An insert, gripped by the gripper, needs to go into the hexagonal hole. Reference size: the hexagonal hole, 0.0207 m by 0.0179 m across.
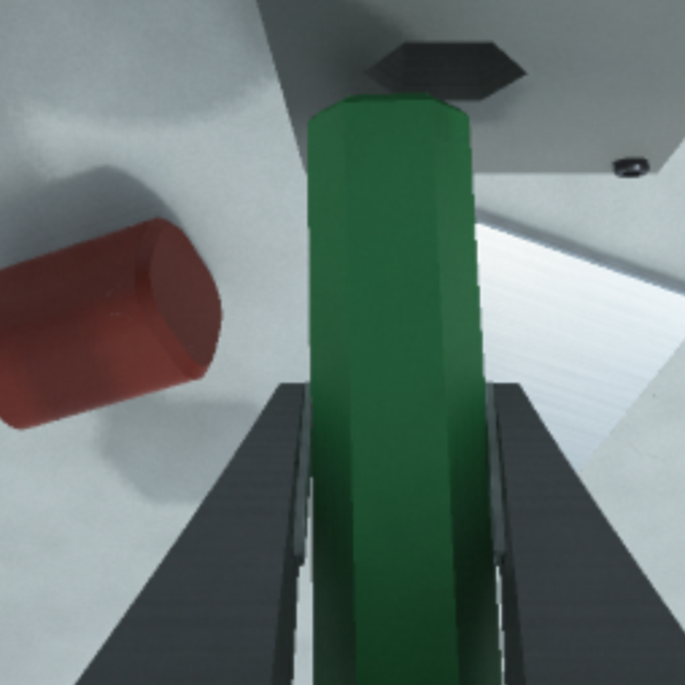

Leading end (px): (387, 110)
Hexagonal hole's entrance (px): (445, 73)
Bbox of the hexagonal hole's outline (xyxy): [367, 42, 524, 100]
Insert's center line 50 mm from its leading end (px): (403, 545)
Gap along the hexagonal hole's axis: 4.0 mm
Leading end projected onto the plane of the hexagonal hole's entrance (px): (388, 81)
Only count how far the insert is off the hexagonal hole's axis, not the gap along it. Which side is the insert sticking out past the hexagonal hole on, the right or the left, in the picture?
left
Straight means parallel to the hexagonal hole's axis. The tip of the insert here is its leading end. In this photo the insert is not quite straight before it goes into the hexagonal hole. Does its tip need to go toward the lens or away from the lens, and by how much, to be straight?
Away from the lens, 7°
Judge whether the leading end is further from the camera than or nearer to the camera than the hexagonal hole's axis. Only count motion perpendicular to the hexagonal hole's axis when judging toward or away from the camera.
Further
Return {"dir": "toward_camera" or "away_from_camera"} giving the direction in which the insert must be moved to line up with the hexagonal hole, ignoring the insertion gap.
{"dir": "toward_camera"}
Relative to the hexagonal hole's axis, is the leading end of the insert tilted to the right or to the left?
Left
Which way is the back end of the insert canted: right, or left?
It's canted right.
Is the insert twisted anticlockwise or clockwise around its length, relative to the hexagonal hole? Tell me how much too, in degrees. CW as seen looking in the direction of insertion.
0°
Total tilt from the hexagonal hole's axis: 8°
